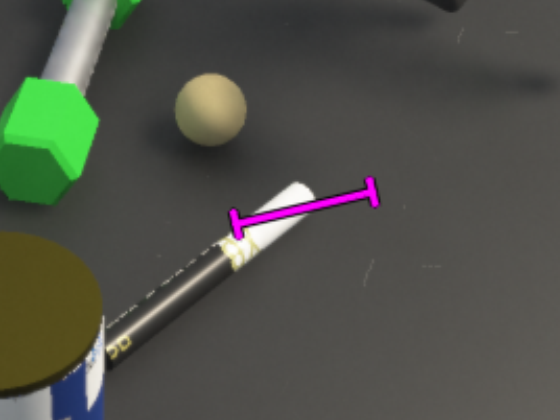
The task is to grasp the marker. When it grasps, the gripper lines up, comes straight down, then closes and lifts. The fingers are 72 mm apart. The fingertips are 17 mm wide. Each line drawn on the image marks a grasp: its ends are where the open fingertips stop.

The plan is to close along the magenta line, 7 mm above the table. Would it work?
No
